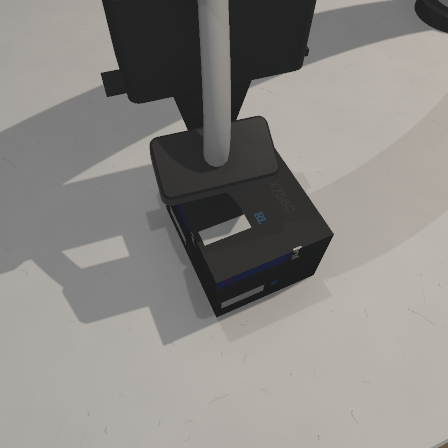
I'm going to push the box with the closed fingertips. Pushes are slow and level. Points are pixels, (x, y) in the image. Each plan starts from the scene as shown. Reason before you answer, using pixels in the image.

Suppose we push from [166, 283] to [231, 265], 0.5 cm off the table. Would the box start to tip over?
Center of mass: [238, 219]
The push is 0.5 cm up, and the edge of the base is 4.2 cm past the center of mass.
Tipping takes table friction over about 8.4, and most tables have less.
Answer: No

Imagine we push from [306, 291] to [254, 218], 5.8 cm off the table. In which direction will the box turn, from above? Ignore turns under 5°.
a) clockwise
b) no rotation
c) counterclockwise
Center of mass: [238, 219]
The line of the push goes through the center of mass.
That leaves almost no lever to turn it.
Answer: b
